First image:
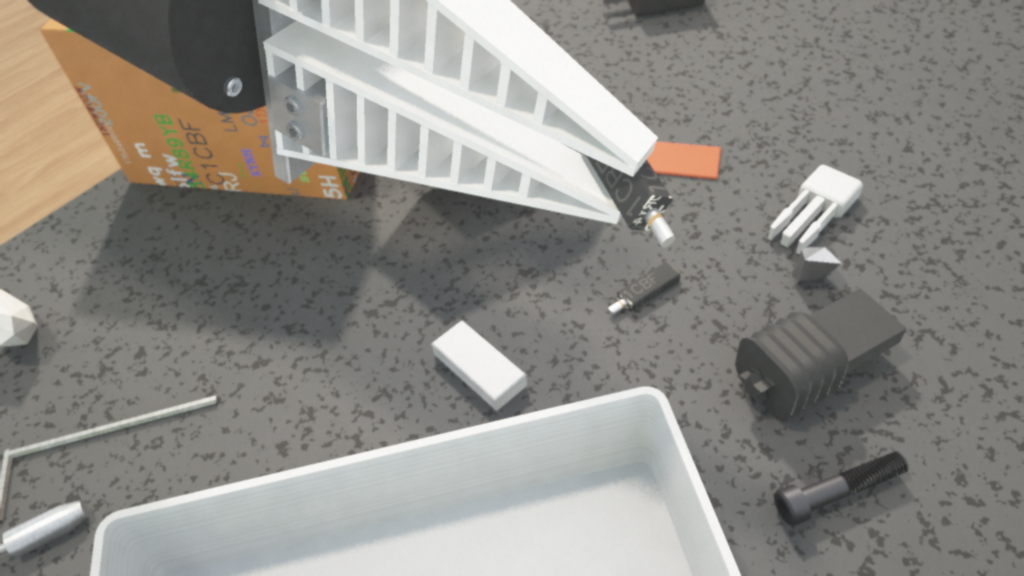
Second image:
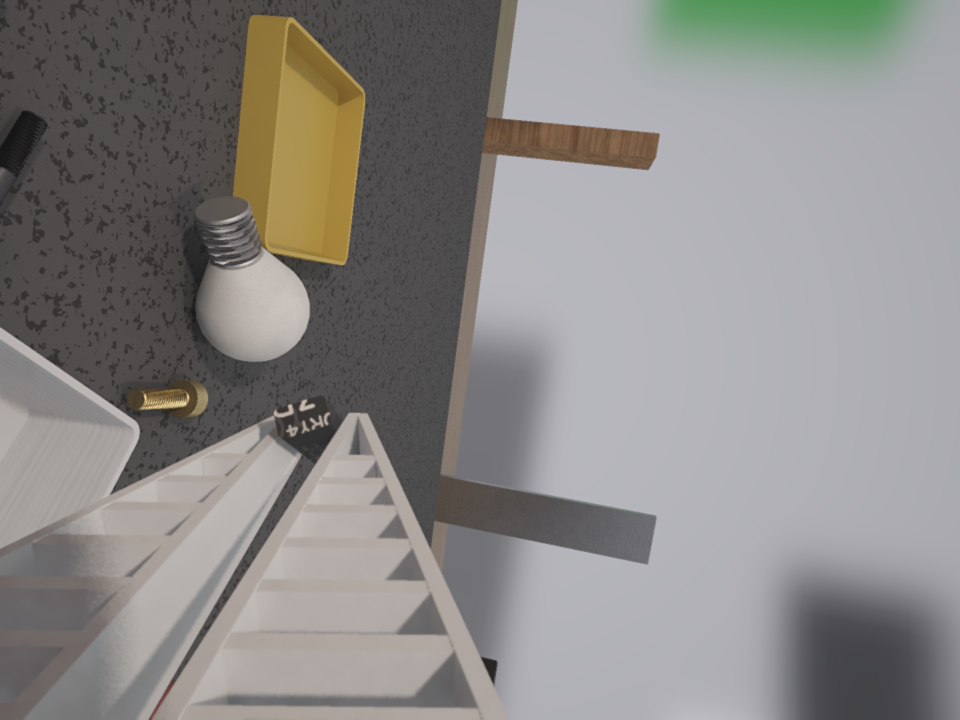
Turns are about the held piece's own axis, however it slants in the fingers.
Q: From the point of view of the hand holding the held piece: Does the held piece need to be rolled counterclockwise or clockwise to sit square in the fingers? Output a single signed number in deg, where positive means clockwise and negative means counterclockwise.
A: 19.8
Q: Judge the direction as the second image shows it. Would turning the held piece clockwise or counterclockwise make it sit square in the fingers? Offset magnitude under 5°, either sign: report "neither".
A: Clockwise
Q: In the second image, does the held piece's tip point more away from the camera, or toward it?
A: Away
